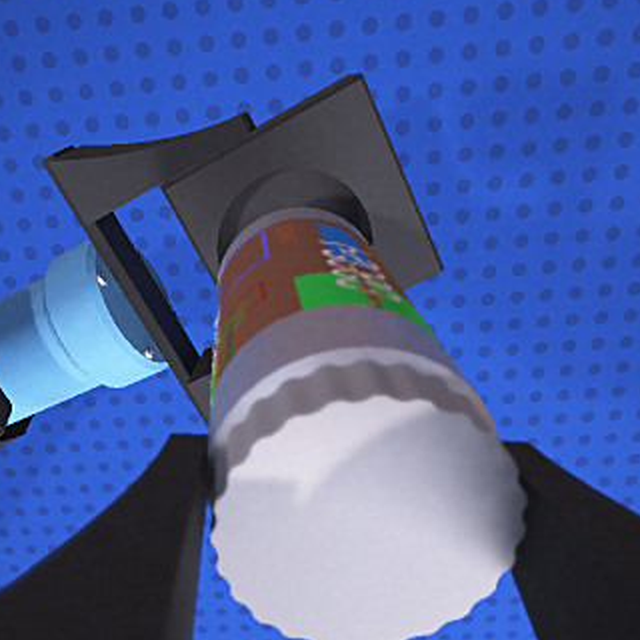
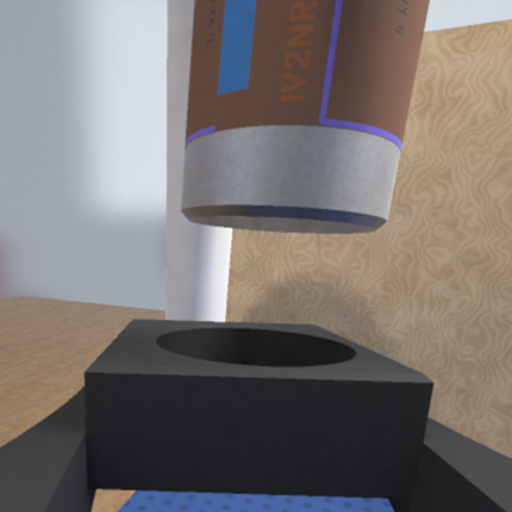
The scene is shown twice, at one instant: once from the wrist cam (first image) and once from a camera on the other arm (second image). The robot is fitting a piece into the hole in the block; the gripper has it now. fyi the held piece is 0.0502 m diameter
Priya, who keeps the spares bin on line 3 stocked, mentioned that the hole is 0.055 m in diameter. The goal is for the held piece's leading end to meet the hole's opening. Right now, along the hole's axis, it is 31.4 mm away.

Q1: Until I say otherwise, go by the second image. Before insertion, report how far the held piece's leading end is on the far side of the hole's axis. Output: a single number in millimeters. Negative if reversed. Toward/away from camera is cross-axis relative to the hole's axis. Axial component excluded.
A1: -3.4

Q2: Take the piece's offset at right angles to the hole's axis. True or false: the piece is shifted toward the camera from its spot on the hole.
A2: True

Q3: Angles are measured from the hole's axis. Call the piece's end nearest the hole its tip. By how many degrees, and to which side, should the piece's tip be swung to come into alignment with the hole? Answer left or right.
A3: 3 degrees, right

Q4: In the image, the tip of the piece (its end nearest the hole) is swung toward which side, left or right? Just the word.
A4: left

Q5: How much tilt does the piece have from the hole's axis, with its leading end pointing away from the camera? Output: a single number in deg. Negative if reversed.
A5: 1

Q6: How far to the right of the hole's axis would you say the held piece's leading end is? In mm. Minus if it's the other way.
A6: 4.4

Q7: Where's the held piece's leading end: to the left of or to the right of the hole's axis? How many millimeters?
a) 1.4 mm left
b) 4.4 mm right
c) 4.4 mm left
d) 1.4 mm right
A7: b

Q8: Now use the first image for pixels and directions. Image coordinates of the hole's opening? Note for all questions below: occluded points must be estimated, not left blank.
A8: (294, 248)

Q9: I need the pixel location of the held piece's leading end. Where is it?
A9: (297, 287)

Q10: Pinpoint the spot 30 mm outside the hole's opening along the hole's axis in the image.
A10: (304, 269)

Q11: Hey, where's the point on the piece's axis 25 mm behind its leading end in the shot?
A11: (305, 315)

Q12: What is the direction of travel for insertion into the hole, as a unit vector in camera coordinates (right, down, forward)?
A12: [-0.02, -0.39, 0.92]

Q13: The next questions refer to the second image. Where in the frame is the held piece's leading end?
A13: (277, 226)

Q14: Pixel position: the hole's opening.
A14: (251, 342)

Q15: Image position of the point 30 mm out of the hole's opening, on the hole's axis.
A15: (259, 232)

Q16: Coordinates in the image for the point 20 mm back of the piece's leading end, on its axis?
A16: (288, 140)

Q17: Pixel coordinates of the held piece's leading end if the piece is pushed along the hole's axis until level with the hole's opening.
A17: (267, 346)

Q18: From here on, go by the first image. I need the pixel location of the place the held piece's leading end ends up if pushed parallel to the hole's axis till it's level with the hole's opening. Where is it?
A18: (288, 263)

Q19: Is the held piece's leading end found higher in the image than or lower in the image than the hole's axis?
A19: lower

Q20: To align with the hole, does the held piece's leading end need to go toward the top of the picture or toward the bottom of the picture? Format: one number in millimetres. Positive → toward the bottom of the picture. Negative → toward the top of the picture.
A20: -5.2
